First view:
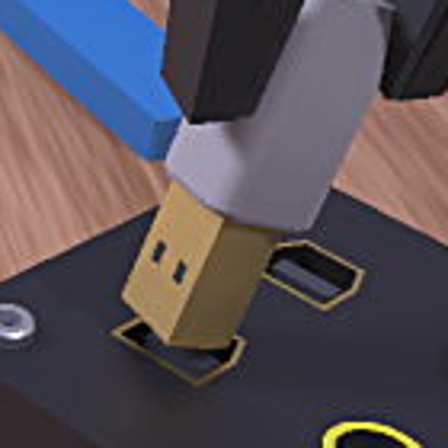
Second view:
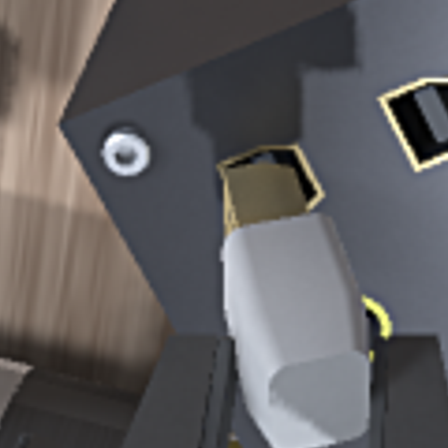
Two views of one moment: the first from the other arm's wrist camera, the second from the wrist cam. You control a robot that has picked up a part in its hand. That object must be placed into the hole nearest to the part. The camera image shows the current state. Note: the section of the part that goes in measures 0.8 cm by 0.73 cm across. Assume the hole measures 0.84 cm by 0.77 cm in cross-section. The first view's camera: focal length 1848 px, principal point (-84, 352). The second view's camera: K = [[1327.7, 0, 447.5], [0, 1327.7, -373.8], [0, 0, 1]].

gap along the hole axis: 2 mm
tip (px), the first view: (177, 327)
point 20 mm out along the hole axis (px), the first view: (235, 135)
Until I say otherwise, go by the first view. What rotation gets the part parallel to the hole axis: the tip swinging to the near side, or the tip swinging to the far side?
far side
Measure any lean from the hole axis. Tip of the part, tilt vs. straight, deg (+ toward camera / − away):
13°
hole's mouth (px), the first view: (185, 341)
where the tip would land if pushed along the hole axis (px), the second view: (261, 187)
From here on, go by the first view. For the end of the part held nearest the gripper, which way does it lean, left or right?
right
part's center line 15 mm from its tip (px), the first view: (249, 168)
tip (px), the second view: (259, 198)
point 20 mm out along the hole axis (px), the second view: (249, 324)
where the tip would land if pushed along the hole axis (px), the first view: (173, 344)
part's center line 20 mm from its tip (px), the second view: (295, 318)
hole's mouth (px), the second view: (273, 185)
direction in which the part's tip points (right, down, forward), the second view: [-0.30, -0.13, 0.95]
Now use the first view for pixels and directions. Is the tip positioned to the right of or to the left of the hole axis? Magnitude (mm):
1 mm left
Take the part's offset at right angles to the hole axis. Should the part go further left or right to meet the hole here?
right
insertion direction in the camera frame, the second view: [-0.02, -0.22, 0.98]
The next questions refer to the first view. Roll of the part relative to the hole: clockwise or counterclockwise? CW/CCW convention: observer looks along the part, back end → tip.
clockwise
